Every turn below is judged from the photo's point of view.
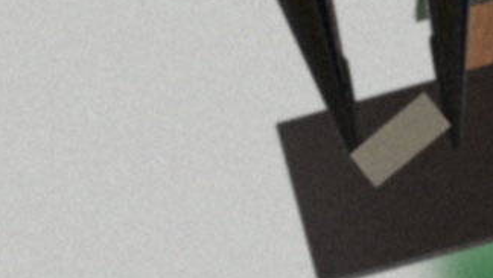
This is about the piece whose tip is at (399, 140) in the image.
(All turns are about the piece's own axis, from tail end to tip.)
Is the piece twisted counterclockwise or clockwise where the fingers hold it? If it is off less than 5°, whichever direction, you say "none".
Counterclockwise
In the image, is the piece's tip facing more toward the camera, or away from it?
Toward
